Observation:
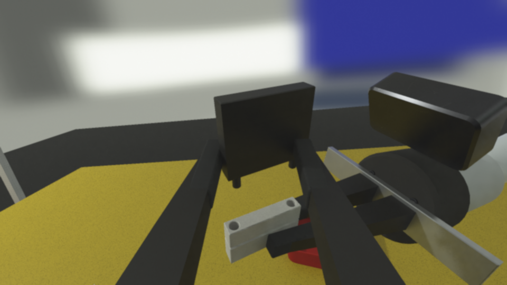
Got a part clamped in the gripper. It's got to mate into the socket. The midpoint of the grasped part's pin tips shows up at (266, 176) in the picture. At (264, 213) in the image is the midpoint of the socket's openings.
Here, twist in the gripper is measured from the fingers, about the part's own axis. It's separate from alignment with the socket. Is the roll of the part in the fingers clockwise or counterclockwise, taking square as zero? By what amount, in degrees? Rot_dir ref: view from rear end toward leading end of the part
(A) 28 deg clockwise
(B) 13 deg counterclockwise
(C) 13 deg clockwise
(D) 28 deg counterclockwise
D
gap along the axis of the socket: 15.3 mm
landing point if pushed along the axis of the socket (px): (264, 197)

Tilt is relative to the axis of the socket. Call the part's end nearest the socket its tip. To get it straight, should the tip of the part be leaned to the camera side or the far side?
Lean it 2° to the camera side.

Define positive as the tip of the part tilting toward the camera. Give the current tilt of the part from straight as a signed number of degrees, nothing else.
-2

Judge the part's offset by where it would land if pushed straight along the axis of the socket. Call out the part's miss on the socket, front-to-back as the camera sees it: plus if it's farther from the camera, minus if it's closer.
+11.7 mm

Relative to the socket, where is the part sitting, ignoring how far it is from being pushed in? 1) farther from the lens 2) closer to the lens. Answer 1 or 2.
1
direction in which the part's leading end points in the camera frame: [0.01, 0.86, 0.51]
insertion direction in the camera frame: [-0.02, 0.88, 0.48]

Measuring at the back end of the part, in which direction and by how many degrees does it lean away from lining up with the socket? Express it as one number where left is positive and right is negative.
+2°

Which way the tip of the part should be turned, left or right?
It should be turned to the left.
